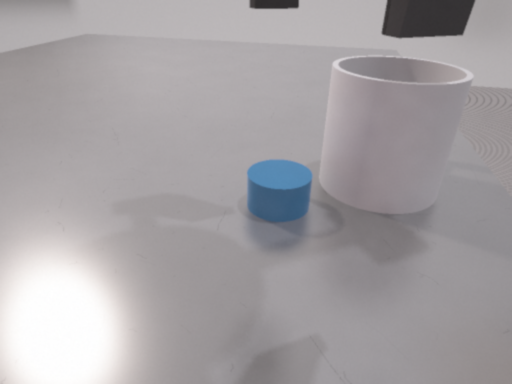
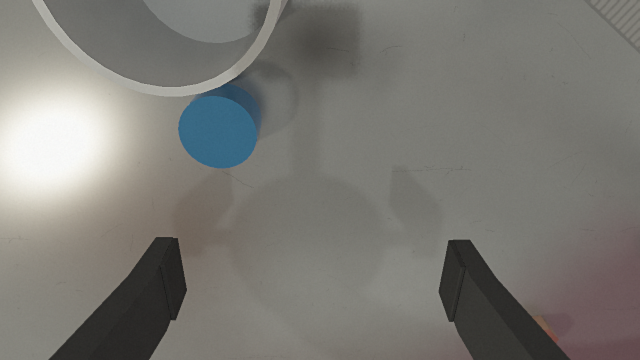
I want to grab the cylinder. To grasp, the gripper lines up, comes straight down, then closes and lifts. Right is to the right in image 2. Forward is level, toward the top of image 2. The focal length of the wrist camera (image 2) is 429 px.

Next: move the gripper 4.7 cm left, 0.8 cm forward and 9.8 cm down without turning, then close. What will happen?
It's held firmly, and lifts cleanly.
